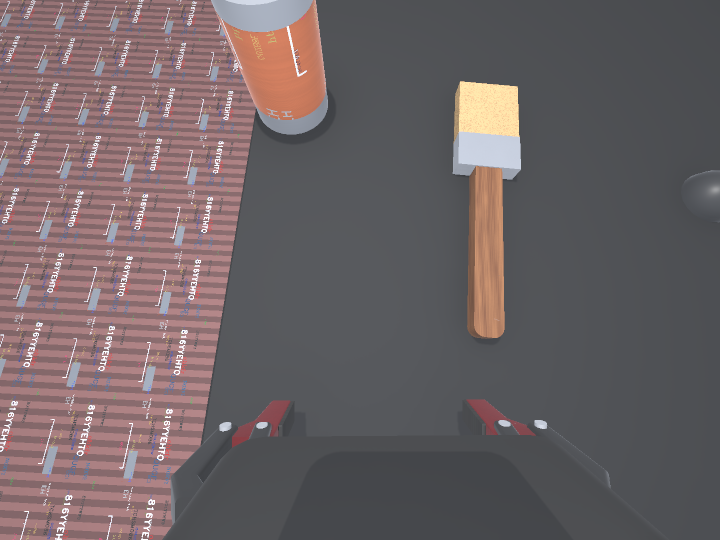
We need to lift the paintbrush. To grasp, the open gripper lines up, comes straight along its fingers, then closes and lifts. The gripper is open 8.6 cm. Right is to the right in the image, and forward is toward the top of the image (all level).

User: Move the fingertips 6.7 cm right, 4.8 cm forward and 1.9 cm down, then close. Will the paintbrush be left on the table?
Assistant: No.
